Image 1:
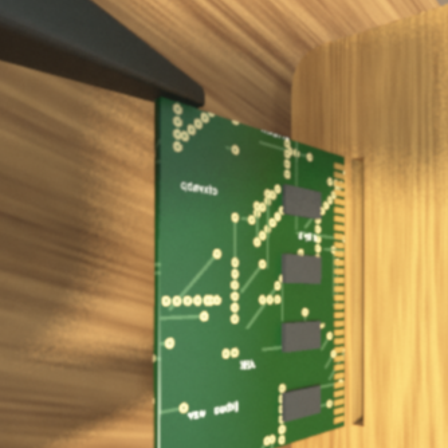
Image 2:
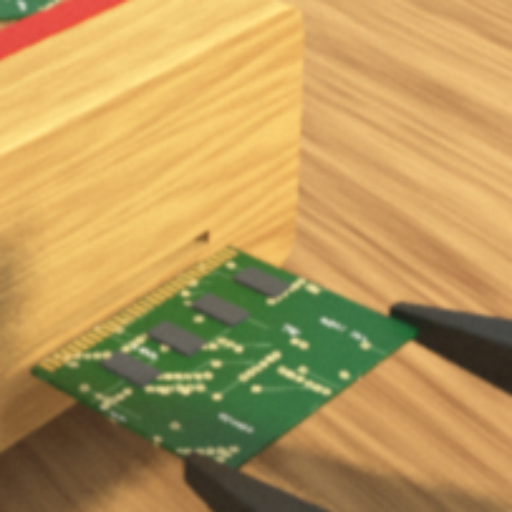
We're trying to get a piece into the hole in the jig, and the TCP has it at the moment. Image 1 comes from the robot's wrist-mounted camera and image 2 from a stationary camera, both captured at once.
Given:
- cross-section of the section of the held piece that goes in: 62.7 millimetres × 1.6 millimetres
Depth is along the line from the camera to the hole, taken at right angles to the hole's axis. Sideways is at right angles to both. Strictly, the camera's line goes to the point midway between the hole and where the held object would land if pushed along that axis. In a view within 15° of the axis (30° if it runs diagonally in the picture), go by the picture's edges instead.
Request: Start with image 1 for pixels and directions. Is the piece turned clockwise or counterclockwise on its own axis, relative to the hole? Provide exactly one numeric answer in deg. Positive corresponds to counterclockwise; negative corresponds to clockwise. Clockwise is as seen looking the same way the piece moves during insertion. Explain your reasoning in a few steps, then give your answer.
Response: Across its leading end, its midline runs from [342, 421] to [342, 162]
Matched to the hole, that would run from [342, 421] to [342, 162]
So it's rolled about 0°
=> 0

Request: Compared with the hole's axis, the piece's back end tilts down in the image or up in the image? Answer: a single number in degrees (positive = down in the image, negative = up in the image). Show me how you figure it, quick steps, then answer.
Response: Leading end at [342, 291]
30 mm back along its center line: [245, 291]
If it were straight, that would be at [245, 291]
The difference has a component of 0.5 px up in the image
At about 5.26 px/mm, that's 0.5 / 5.26 = 0.1 mm
Its back end leans asin(0.1 / 30) = 0° that way
=> 0
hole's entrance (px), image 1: [357, 291]
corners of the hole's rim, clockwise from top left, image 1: [351, 158], [364, 156], [364, 426], [351, 424]
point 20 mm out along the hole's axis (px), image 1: [302, 291]
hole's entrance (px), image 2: [112, 295]
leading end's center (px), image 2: [134, 306]
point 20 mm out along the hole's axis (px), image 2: [184, 331]
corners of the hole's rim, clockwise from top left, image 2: [4, 354], [209, 228], [209, 243], [4, 369]
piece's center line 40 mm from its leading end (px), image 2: [287, 382]
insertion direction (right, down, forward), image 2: [-0.69, -0.30, 0.66]
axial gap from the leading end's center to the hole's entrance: 6.2 mm
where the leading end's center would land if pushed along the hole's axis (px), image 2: [112, 295]
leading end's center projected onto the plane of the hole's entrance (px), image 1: [358, 291]
